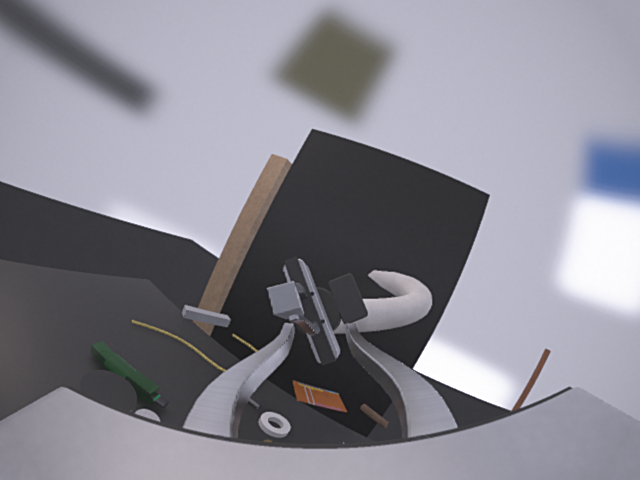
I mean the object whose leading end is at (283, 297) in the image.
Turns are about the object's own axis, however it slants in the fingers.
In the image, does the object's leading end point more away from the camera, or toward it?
Toward
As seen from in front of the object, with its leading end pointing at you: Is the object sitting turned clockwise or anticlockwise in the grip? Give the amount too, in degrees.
Clockwise, 4°
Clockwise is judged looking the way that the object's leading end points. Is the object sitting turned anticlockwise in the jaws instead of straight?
Yes
